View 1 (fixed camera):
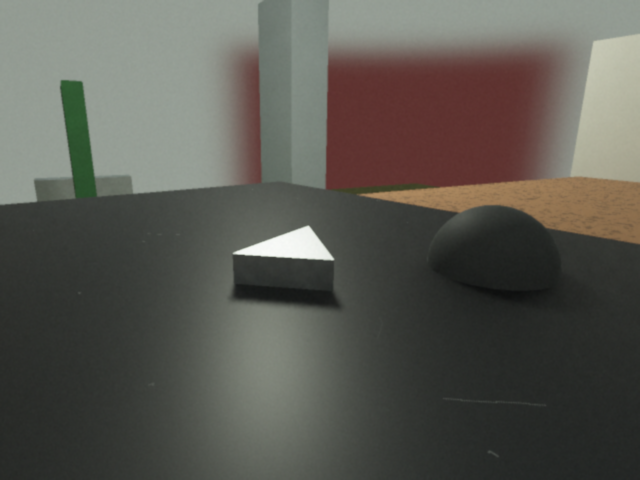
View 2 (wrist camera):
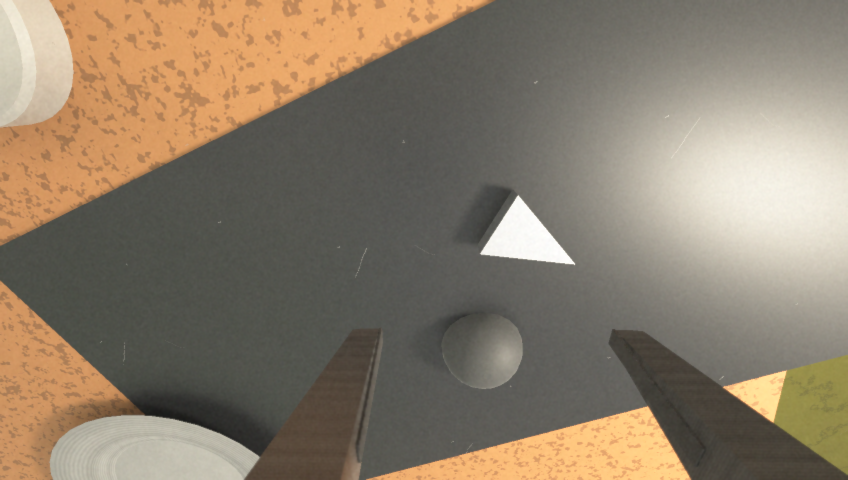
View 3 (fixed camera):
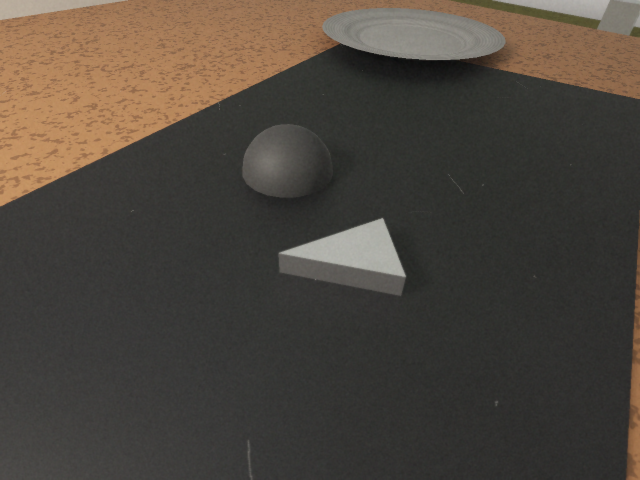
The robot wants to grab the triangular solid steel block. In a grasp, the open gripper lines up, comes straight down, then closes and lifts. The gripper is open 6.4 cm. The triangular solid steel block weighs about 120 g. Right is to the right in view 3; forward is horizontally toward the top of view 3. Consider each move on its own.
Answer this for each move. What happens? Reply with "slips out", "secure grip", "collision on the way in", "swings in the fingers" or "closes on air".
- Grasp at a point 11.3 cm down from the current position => collision on the way in
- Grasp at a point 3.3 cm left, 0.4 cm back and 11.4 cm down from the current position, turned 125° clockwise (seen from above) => secure grip
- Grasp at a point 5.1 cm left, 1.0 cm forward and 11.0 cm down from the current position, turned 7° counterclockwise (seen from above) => collision on the way in
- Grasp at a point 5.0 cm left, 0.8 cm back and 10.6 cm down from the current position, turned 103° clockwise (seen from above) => closes on air
